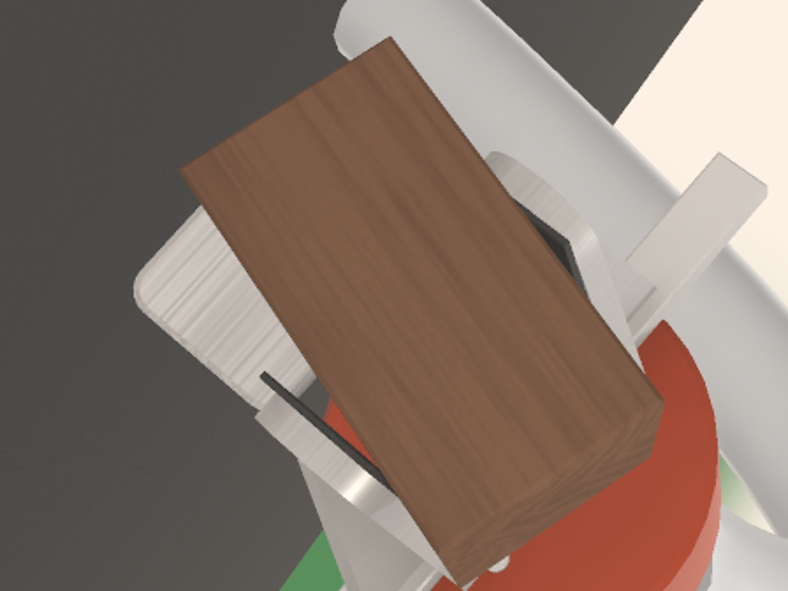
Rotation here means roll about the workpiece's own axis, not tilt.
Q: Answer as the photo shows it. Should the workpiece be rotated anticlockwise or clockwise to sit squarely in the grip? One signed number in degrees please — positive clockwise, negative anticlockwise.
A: -14
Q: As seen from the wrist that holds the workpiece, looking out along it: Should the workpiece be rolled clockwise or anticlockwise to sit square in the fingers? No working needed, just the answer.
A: Clockwise
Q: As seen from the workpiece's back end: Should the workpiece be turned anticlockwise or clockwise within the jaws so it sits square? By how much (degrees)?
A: Clockwise, 14°
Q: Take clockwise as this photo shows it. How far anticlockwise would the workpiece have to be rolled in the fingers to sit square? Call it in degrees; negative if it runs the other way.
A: 14
